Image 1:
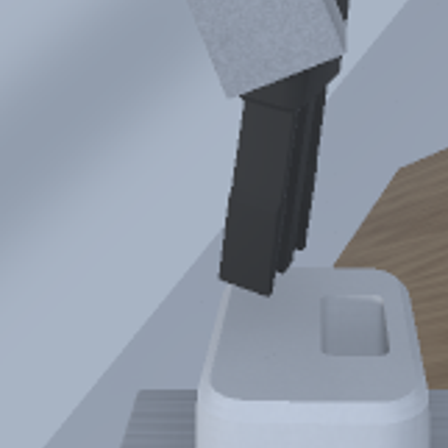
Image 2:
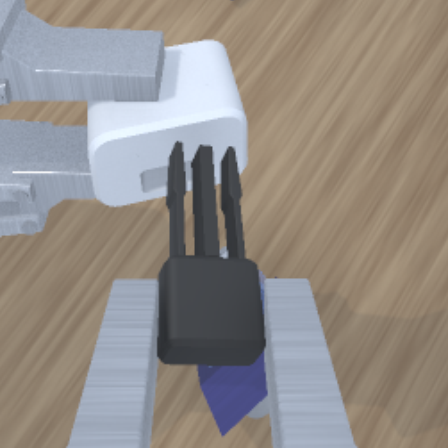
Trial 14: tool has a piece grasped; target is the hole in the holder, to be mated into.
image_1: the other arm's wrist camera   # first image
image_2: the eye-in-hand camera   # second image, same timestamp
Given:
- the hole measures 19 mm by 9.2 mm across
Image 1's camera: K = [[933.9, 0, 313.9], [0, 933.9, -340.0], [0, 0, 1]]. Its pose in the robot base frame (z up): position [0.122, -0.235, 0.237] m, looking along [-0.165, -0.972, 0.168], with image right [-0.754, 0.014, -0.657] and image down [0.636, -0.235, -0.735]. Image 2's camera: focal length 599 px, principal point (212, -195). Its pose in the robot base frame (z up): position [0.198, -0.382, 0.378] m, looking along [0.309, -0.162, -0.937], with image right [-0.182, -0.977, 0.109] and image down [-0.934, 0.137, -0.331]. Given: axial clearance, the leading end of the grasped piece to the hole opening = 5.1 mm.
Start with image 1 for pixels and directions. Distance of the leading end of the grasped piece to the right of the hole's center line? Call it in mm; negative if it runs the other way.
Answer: -13
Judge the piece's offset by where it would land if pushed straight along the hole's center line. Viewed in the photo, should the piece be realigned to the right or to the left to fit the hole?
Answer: Right
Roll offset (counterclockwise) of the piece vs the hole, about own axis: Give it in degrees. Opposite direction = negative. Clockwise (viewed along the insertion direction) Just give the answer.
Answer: -17
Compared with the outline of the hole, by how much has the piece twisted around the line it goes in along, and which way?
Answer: Clockwise, 17°.
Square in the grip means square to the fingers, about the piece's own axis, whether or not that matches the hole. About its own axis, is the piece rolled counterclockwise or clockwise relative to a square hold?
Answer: clockwise
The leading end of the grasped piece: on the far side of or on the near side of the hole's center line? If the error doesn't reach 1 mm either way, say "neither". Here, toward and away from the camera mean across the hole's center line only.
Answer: far side
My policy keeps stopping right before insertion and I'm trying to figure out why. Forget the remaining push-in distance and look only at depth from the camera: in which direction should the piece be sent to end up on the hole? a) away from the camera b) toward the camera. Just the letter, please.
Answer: b
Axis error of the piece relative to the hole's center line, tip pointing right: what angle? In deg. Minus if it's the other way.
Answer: -8
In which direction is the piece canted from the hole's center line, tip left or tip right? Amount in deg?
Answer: left, 8 degrees
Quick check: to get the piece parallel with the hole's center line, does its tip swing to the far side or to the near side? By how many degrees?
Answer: near side, 8 degrees
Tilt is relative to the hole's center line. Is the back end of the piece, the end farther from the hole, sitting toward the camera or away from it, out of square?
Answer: Toward the camera
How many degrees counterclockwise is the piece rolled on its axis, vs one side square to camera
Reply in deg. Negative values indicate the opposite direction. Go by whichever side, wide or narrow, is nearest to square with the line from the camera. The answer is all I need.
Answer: -18
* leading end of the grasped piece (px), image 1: (263, 262)
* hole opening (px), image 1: (353, 323)
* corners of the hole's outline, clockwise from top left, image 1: (321, 294), (382, 294), (390, 356), (320, 355)
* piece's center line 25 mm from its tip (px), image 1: (287, 90)
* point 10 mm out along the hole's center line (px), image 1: (353, 243)
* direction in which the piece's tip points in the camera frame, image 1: [-0.14, 0.99, -0.10]
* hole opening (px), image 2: (175, 175)
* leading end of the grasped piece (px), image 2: (201, 152)
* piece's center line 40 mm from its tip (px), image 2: (212, 348)
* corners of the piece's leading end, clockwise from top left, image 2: (176, 141), (235, 147), (226, 164), (168, 158)
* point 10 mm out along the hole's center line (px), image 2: (180, 210)
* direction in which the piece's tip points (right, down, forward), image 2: [-0.07, -0.51, 0.86]
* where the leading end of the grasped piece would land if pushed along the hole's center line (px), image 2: (198, 136)
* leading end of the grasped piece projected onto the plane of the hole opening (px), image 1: (263, 300)
